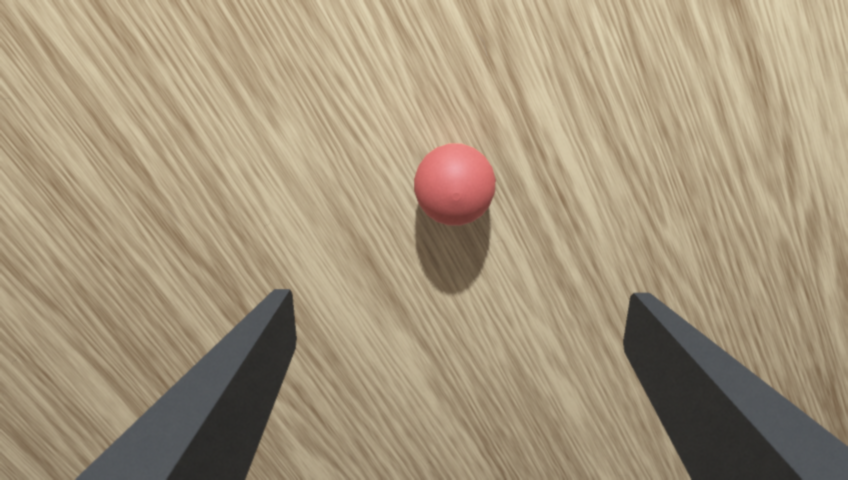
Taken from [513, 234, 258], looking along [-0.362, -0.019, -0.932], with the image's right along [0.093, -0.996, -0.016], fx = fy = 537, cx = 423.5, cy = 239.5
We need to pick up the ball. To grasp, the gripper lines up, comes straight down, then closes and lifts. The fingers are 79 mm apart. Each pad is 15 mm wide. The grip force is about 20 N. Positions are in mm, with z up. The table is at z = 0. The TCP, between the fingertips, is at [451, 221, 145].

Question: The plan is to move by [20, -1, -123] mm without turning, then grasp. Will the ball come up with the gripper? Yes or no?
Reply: No

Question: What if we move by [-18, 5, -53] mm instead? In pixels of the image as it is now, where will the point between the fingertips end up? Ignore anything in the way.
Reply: [431, 285]

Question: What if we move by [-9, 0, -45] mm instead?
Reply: [450, 271]
